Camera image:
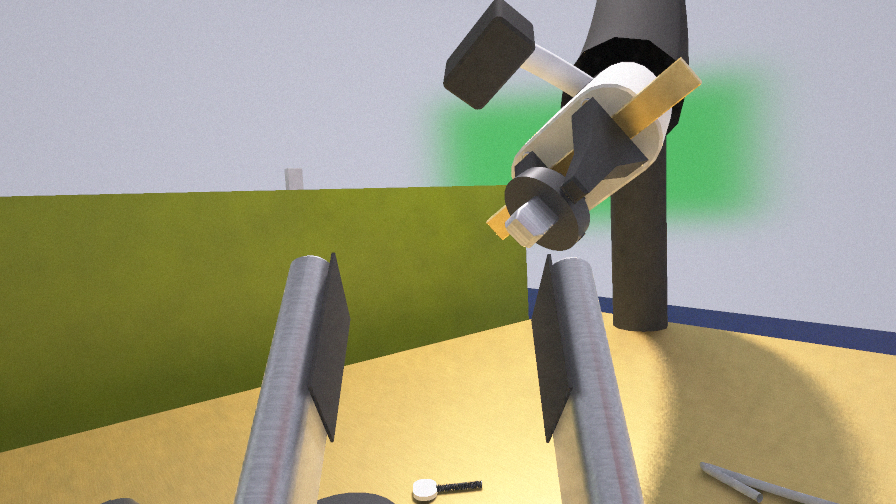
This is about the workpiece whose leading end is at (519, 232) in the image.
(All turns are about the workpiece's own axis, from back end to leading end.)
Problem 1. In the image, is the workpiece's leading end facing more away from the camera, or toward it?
toward

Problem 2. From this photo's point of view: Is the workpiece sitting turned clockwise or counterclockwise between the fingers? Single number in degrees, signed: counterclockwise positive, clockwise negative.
6.3

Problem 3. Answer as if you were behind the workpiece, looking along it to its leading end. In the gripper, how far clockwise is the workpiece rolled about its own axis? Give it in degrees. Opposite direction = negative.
6.3
